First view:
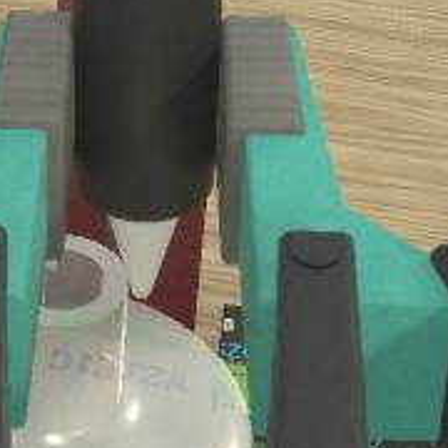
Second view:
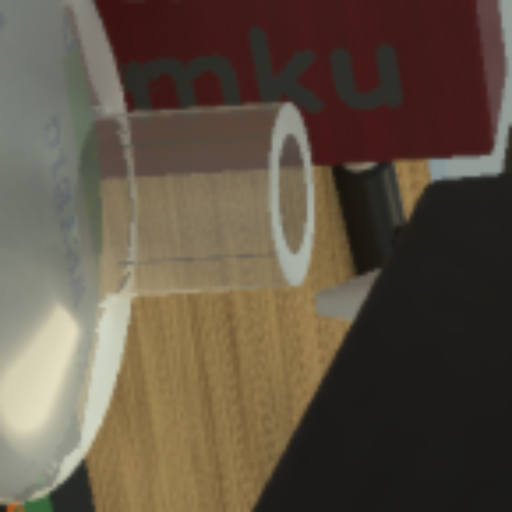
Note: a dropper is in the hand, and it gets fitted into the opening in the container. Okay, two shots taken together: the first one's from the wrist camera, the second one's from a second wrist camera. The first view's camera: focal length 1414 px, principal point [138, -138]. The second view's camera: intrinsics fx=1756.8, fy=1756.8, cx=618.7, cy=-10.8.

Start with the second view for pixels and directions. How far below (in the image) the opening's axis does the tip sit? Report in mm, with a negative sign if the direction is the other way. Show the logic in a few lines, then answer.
Tip at [318, 303], opening at [293, 193]
Gap along the axis ≈ 1.5 mm
Pushed straight in, it lands at [303, 304]
Its miss has a component of 110.8 px down in the image
Scale that way ≈ 10.43 px/mm
Offset = 110.8 / 10.43 = 10.6 mm
=> 10.6

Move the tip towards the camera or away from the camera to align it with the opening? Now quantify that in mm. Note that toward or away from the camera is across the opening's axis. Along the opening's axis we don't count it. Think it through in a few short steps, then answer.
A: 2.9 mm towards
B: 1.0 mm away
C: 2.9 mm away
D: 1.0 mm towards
The second view: tip at [318, 303], opening at [293, 193]
The first view: tip at [141, 292], opening at [61, 279]
Let g be the gap along the axis, d the offset away from the second view's camera, and s the offset downward in the second view
s ≈ 10.6 mm
In the second view it looks 2.0 mm out along the axis: 0.97 g + 0.23 d - 0.01 s = 2.0
In the first view it looks 10.4 mm across the axis (right is positive): 0.56 d + 0.83 s = 10.4
Solving: g = 1.5 mm, d = 2.9 mm
=> A

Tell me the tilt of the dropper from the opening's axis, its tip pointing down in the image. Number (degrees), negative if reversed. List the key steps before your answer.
Tip at [318, 303]
10 mm back along its center line: [419, 294]
If it were straight, that would be at [420, 297]
The difference has a component of 3.4 px up in the image
At about 10.47 px/mm, that's 3.4 / 10.47 = 0.3 mm
Its back end leans asin(0.3 / 10) = 2° that way, so its tip points down in the image
=> 2
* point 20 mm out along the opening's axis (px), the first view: [66, 152]
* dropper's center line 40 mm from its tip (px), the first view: [147, 22]
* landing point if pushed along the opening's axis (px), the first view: [140, 300]
